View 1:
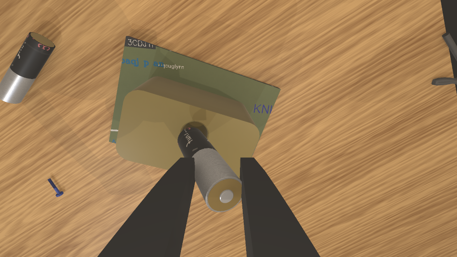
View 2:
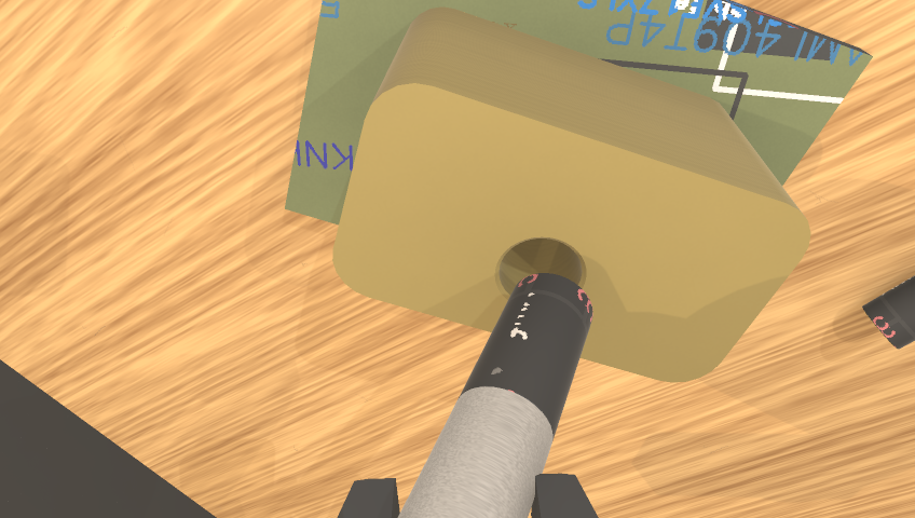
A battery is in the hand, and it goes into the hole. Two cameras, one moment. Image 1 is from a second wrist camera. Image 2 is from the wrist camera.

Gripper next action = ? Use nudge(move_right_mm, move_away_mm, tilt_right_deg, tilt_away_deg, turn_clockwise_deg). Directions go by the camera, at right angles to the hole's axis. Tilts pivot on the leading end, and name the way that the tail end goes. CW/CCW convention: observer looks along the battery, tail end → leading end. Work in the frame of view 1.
nudge(2.2, 0.3, -17, 4, 0)
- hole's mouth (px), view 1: (194,134)
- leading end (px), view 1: (190,139)
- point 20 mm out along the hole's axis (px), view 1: (193,146)
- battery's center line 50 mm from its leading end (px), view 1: (214,177)
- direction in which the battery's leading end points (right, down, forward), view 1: [-0.38, -0.35, 0.86]
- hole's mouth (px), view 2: (540,275)
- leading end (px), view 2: (551,306)
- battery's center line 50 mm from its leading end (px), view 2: (474,493)
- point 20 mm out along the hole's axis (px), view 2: (544,332)
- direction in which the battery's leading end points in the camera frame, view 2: [0.36, -0.55, 0.76]
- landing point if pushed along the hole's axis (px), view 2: (549,277)
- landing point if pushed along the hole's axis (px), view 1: (191,133)
